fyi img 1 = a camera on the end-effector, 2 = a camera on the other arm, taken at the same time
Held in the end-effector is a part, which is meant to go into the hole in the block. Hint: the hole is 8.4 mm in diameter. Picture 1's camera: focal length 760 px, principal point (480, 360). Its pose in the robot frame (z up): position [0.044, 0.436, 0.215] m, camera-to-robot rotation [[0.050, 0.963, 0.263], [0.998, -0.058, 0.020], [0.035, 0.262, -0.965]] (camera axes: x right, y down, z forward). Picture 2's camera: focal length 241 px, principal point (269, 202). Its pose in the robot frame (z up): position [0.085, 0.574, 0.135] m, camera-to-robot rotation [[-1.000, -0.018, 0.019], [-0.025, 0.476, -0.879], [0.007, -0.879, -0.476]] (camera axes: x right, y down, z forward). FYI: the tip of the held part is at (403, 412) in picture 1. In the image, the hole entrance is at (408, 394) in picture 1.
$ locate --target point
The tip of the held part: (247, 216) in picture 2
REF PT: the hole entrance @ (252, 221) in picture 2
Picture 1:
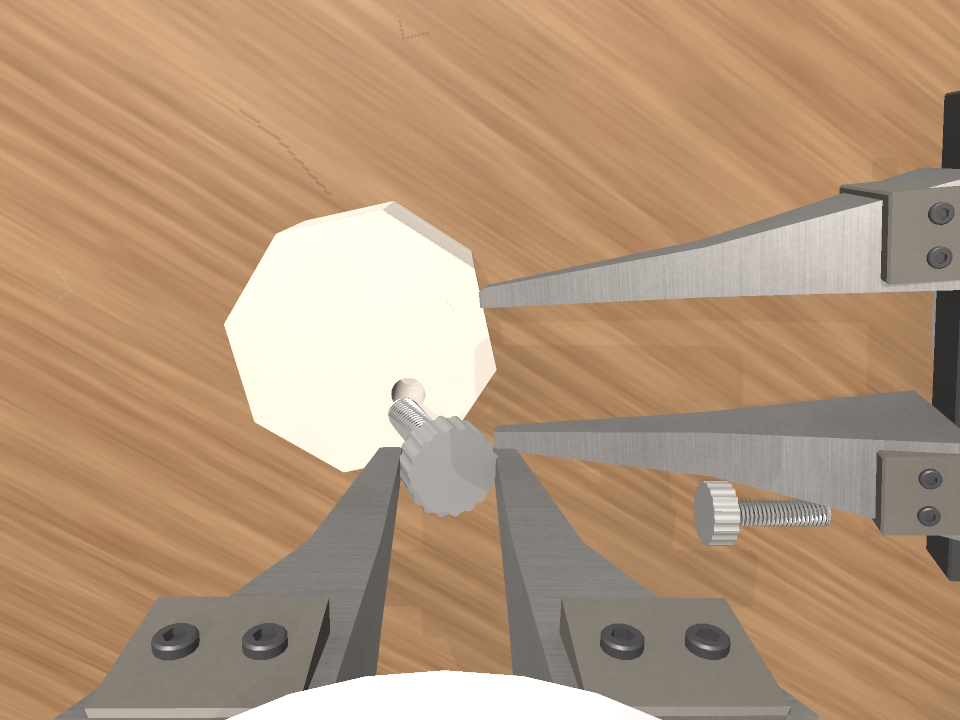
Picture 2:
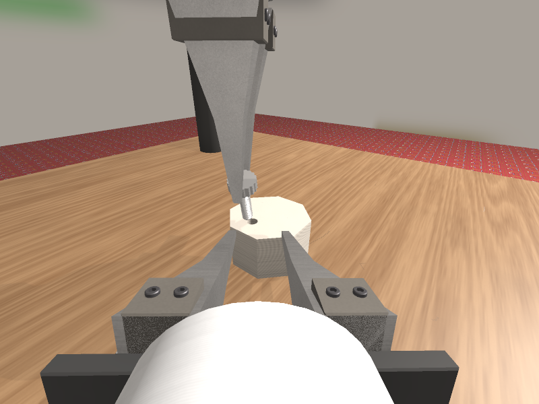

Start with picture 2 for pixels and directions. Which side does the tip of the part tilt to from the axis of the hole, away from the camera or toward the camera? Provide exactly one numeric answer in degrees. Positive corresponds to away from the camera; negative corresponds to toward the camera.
18.8

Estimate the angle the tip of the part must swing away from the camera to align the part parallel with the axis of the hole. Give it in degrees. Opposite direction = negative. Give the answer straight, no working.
-18.8

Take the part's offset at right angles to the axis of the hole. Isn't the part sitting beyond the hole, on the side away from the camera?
Yes

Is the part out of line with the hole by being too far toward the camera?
No

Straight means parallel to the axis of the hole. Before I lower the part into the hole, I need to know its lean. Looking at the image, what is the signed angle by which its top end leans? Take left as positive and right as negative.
4.2°

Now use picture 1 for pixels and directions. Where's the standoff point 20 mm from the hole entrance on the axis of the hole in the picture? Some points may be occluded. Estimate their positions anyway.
(403, 421)

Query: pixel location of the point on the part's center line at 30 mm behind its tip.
(442, 459)

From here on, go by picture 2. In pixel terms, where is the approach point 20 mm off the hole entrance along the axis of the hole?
(251, 197)

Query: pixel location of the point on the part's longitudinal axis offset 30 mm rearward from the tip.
(242, 187)

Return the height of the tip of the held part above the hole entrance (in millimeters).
3.6 mm

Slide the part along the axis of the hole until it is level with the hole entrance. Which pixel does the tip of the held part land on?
(247, 220)

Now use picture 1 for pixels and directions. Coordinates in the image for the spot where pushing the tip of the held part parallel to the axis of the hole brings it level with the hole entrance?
(404, 407)
